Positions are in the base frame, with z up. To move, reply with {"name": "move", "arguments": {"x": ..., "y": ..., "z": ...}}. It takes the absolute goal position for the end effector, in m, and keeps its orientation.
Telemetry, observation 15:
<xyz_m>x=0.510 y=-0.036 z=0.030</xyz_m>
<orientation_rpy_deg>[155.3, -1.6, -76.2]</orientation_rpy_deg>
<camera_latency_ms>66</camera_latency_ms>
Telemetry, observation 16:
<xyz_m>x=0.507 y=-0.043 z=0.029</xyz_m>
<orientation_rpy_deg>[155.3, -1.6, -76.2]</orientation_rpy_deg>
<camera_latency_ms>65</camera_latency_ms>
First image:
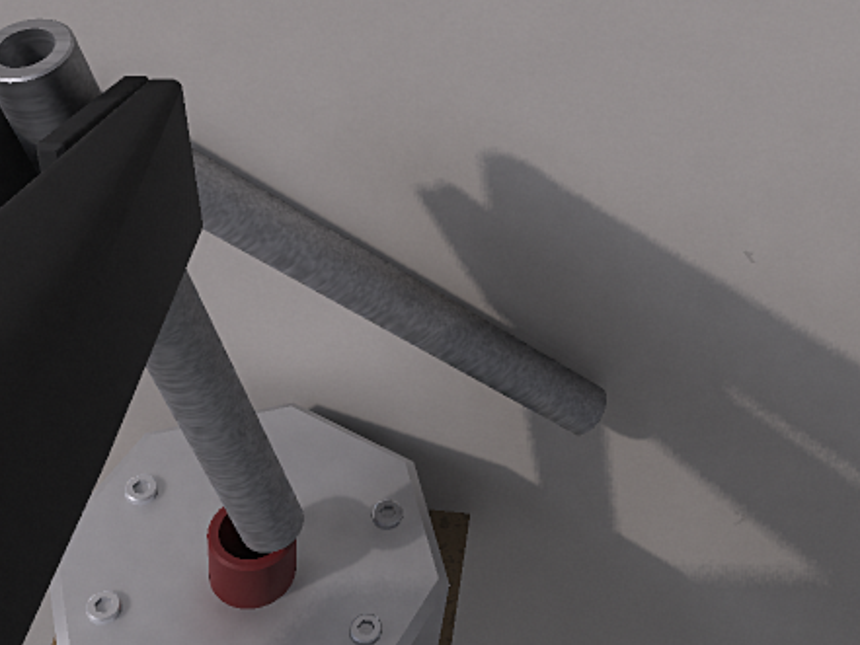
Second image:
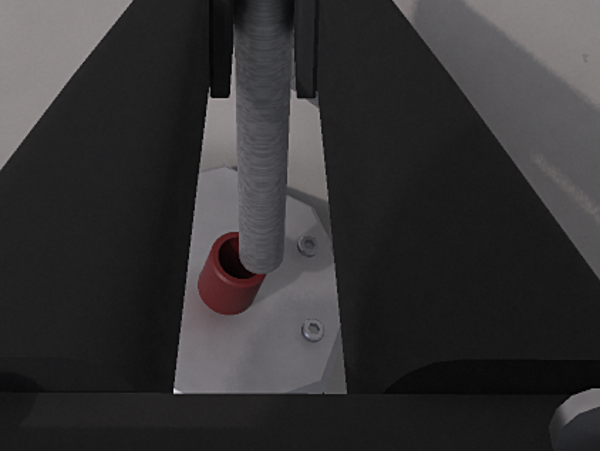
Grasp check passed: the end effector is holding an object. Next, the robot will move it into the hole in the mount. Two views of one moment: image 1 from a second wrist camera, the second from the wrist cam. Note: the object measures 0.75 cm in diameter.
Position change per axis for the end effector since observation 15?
x=-0.003 y=-0.007 z=-0.001
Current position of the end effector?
x=0.507 y=-0.043 z=0.029
